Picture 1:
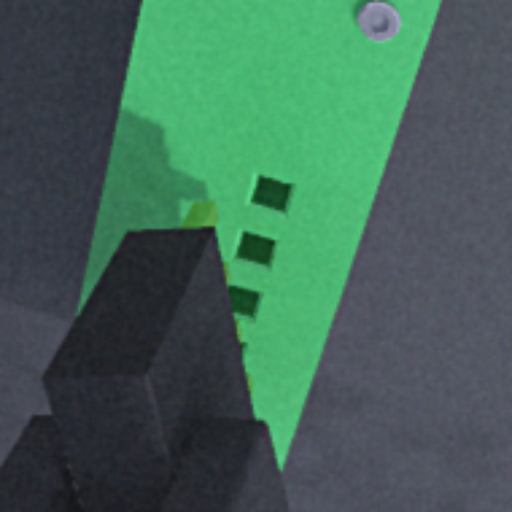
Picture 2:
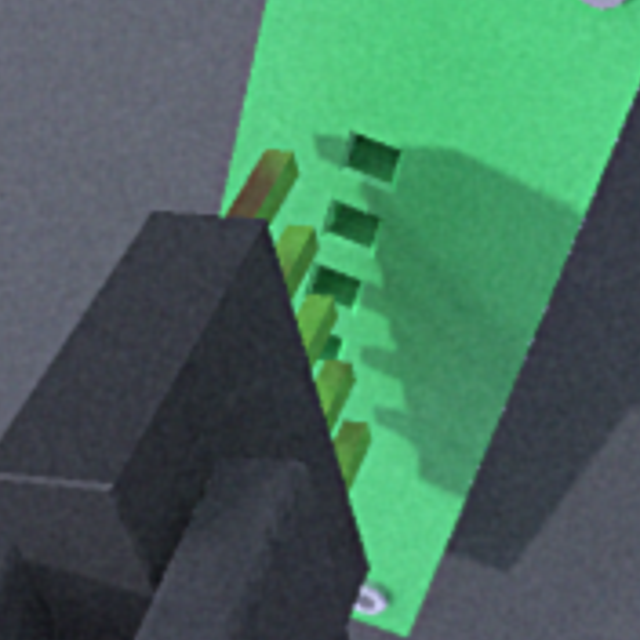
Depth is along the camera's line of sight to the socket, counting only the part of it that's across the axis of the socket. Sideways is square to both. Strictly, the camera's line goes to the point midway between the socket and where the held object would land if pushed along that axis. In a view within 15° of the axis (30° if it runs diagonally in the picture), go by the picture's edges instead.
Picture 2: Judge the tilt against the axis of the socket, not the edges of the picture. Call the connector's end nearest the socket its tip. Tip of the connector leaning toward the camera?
Yes

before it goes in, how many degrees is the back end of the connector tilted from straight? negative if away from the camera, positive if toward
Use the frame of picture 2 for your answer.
-2°

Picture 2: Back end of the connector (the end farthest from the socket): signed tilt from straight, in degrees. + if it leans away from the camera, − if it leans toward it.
2°

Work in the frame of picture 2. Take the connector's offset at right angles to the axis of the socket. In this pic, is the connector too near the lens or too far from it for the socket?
Too near

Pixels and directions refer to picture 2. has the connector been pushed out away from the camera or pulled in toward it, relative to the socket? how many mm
pulled in toward the camera, 1 mm

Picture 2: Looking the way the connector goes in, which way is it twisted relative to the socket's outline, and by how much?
Counterclockwise, 23°

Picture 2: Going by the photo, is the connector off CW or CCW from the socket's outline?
It's off 23° CCW.

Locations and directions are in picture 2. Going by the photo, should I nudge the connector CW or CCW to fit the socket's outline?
Nudge it 23° CW.
